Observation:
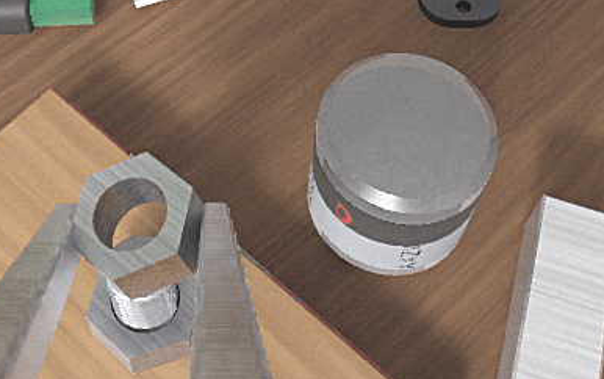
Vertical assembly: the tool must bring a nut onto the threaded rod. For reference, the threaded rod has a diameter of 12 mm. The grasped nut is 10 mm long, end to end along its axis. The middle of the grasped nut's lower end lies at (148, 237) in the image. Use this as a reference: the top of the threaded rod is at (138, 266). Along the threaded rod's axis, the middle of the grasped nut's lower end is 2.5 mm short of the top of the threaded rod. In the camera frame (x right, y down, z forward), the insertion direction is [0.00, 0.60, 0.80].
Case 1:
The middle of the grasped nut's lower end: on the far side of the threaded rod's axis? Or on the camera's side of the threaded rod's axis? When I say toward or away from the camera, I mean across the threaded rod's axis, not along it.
Far side
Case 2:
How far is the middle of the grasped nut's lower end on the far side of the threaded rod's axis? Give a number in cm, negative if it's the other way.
0.38
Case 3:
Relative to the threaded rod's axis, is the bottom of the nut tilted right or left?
Right
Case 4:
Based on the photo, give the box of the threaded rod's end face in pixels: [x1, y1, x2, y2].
[105, 234, 172, 300]
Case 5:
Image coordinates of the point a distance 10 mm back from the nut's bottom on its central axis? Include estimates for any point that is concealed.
(130, 214)
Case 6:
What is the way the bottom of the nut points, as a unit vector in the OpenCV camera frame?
[0.23, 0.58, 0.78]
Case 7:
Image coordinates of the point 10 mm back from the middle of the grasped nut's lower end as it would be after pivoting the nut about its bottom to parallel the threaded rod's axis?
(144, 213)
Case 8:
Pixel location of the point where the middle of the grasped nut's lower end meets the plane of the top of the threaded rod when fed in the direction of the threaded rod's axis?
(149, 242)
